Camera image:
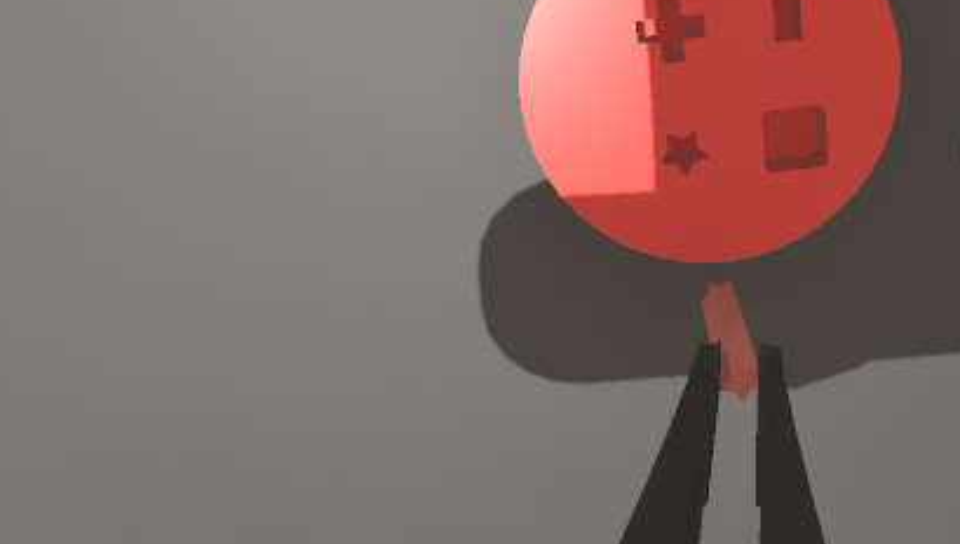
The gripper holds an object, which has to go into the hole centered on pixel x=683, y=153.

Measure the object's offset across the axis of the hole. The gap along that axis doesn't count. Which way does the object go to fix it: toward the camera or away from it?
Toward the camera, 37 mm.
